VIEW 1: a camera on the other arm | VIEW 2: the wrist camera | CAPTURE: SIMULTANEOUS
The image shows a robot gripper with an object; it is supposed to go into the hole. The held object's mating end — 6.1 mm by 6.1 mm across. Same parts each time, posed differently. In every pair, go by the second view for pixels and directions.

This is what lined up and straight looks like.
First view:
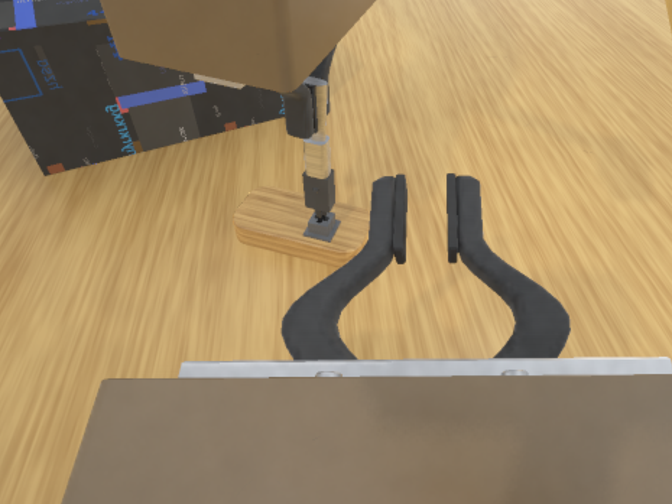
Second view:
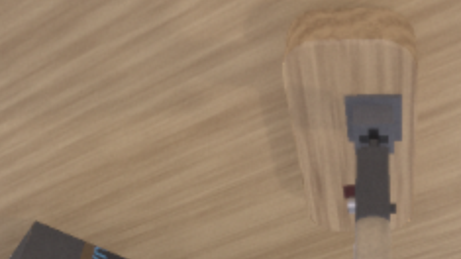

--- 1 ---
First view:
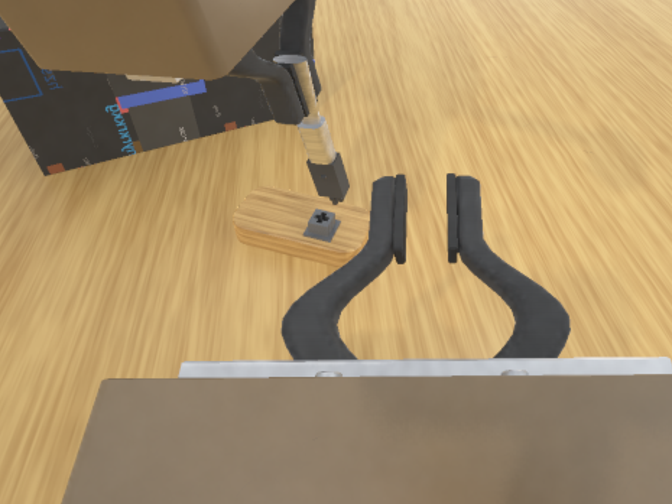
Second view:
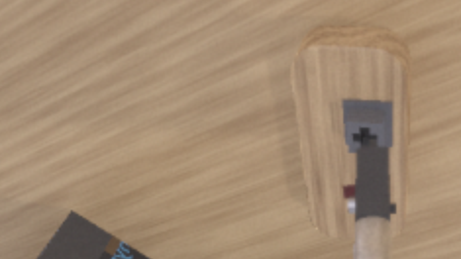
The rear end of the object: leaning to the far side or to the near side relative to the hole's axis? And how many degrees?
8° to the far side
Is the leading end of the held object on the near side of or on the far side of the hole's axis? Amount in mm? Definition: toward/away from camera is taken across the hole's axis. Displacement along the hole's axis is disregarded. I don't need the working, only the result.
11.4 mm to the near side
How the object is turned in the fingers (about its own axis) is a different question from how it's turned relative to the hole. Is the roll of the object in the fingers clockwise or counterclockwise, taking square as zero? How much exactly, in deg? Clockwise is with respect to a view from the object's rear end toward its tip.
0°
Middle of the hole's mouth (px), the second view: [364, 138]

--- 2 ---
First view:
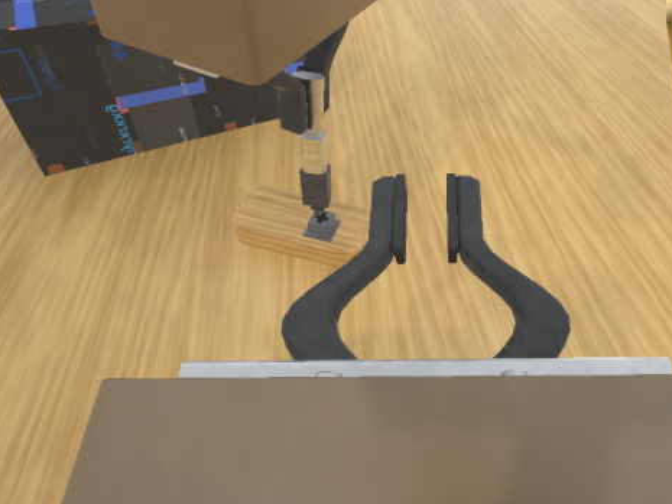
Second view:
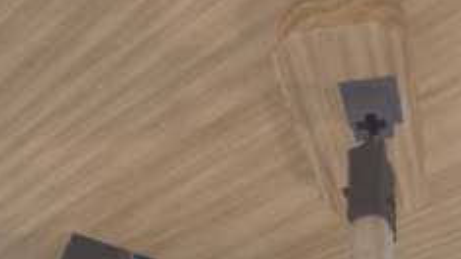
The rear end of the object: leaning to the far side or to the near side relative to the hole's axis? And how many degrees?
0°
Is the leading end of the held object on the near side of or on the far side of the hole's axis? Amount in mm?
1.5 mm to the far side
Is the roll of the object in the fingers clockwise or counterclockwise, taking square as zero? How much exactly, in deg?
16° counterclockwise
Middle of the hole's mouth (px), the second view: [372, 125]

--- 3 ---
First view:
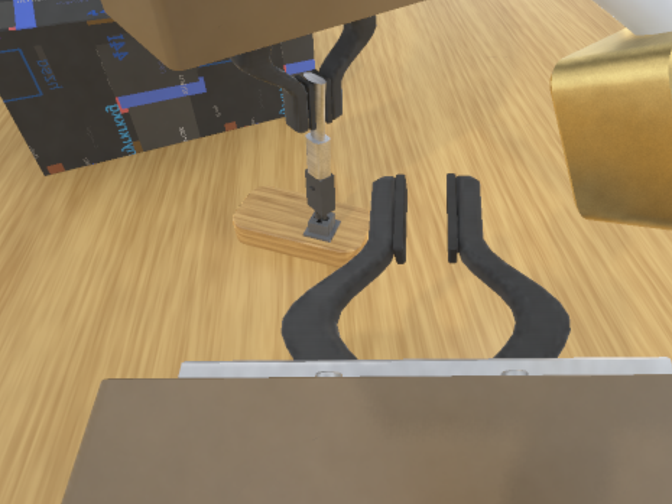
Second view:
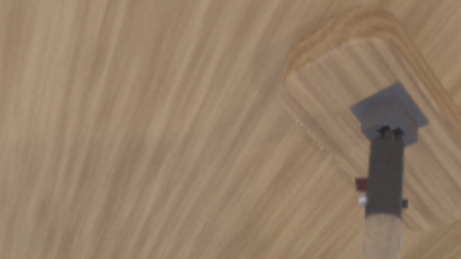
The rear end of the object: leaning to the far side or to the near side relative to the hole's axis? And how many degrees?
4° to the far side
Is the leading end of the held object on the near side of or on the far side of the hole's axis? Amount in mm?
0.0 mm
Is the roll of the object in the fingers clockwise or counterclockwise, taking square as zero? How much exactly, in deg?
0°
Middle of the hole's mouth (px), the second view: [389, 136]

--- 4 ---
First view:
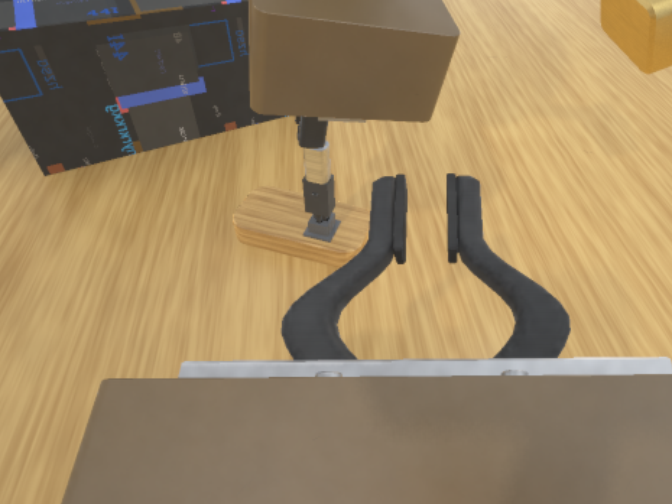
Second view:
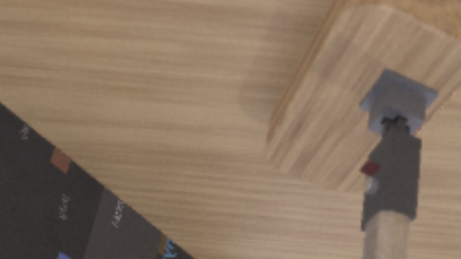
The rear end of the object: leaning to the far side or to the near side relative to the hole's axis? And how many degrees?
0°
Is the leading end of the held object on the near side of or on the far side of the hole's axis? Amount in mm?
0.3 mm to the far side
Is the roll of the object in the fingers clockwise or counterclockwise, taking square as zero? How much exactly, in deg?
28° clockwise
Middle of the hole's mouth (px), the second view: [395, 125]
